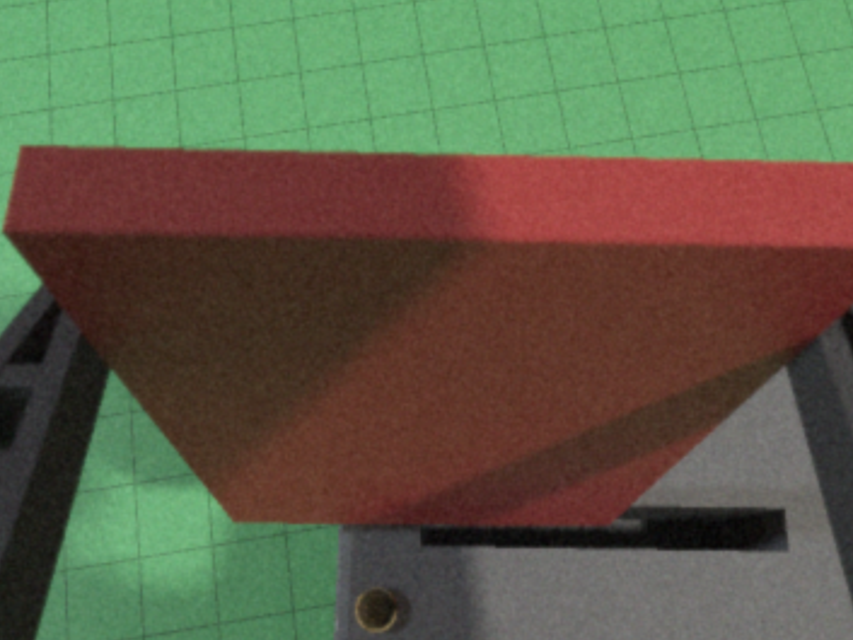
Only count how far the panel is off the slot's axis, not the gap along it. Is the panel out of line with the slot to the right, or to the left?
left
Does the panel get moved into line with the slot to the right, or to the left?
right
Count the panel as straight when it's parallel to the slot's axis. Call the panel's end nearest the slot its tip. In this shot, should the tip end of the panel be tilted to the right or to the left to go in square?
It should be tilted to the right.
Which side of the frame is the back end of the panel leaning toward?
Right
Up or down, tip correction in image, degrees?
Up 7°
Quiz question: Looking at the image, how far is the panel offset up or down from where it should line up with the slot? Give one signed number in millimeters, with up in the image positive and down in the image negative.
+2.9 mm
